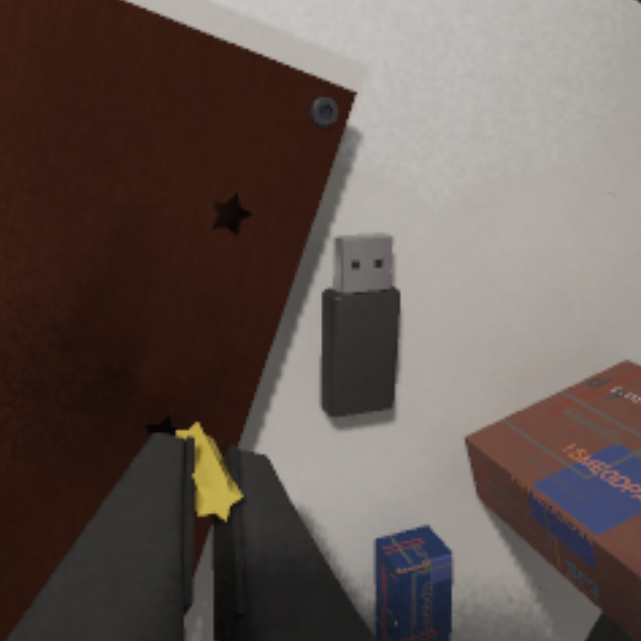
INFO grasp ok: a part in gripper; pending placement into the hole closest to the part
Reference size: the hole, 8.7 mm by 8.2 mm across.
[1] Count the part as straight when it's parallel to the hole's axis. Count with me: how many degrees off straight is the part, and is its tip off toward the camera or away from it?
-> 7.7 degrees, away from the camera.

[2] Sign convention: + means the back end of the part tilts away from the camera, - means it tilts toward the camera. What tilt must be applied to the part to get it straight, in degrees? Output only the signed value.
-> +7.7

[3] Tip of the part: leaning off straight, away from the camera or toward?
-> Away

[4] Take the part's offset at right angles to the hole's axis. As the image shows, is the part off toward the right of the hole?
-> Yes

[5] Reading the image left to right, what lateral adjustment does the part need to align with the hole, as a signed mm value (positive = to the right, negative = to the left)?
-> -4.9 mm

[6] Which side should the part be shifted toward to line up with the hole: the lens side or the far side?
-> the far side
